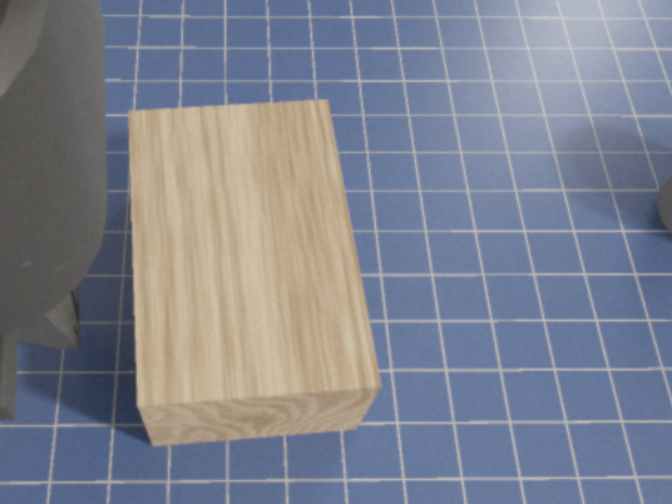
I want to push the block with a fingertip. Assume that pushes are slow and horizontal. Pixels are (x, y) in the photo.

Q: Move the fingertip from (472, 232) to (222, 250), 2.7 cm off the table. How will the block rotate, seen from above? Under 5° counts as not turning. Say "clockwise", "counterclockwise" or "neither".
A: neither
